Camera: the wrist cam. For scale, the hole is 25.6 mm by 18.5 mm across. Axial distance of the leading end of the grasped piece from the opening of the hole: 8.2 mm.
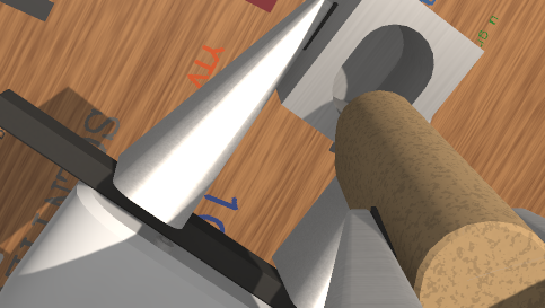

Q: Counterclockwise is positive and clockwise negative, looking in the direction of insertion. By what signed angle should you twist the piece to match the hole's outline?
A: -37°
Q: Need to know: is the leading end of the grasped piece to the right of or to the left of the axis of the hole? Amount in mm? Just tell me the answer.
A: Left, 3 mm
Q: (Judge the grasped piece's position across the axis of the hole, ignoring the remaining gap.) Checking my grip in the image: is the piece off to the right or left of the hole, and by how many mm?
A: Left, 3 mm
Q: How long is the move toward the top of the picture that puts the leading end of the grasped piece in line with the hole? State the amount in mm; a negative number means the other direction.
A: 13
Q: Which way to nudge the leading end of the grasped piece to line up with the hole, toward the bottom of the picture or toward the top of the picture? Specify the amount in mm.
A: Up, 13 mm
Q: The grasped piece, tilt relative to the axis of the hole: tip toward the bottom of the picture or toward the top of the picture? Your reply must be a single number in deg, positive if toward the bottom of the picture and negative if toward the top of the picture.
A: 0
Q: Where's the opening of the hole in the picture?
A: (383, 77)
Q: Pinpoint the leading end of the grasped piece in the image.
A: (376, 146)
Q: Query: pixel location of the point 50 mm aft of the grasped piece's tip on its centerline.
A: (454, 267)
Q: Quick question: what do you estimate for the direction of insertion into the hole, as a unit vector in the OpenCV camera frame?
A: [-0.05, -0.17, 0.98]
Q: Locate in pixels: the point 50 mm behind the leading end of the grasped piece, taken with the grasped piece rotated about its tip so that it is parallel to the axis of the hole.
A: (460, 265)
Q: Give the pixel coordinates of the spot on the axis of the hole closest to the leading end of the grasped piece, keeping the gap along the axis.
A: (392, 86)
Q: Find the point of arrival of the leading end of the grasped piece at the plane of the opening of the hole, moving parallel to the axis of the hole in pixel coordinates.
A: (368, 134)
